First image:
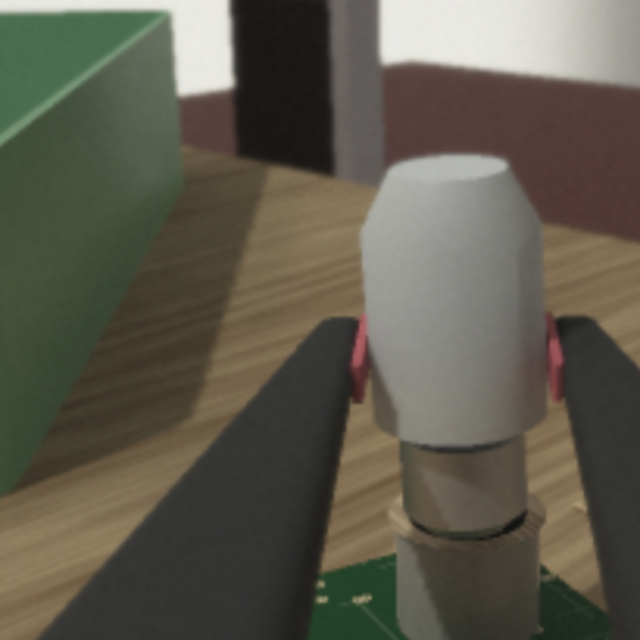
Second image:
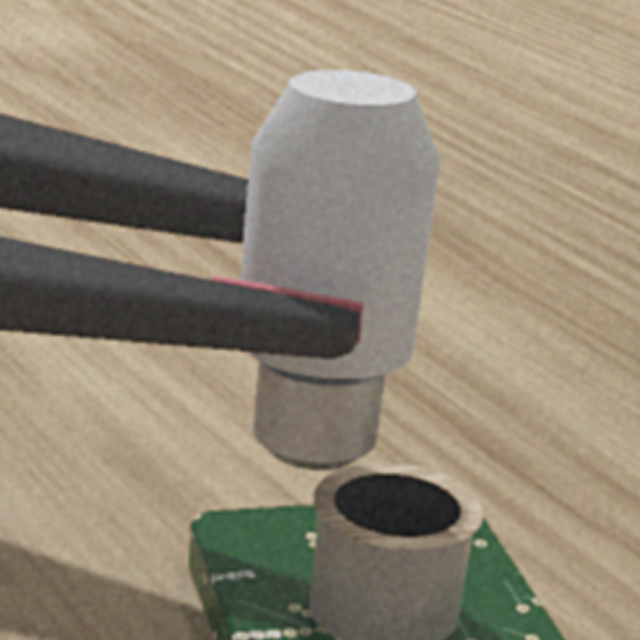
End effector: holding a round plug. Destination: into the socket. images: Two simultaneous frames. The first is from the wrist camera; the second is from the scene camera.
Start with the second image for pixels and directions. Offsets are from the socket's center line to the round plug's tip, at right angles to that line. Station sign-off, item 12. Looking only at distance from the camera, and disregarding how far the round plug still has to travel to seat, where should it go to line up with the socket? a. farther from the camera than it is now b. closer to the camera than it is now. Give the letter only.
b
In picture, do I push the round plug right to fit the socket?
Yes
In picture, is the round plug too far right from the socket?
No
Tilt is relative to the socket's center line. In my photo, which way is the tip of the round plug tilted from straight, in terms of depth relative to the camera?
Toward the camera
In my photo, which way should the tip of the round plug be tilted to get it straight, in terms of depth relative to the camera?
Away from the camera
